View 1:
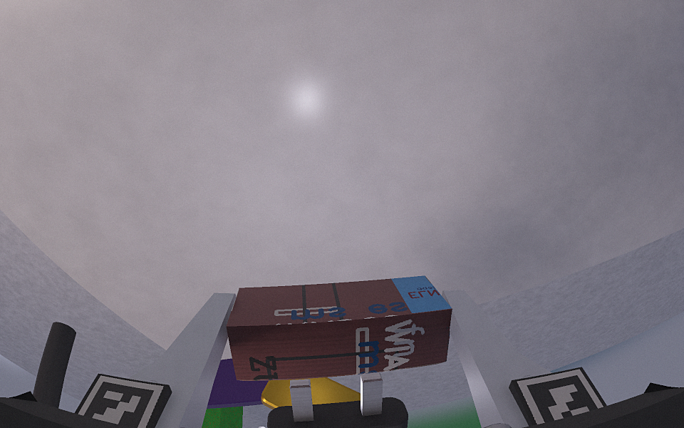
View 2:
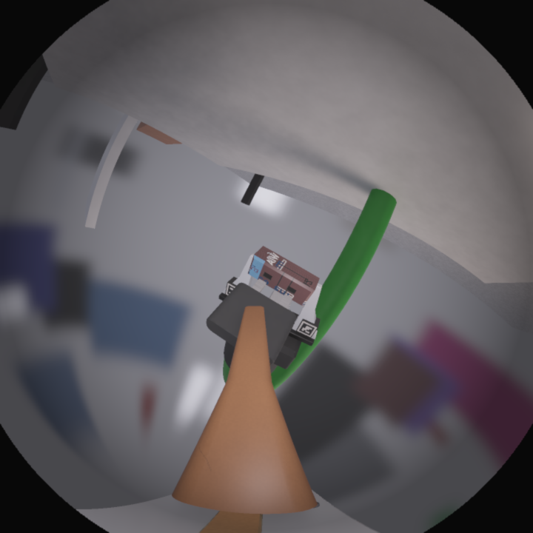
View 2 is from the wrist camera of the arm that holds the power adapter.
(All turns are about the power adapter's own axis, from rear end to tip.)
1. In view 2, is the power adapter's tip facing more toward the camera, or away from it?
Away
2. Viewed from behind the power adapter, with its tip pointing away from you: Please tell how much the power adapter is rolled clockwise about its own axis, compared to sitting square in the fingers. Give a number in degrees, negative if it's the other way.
+18.2
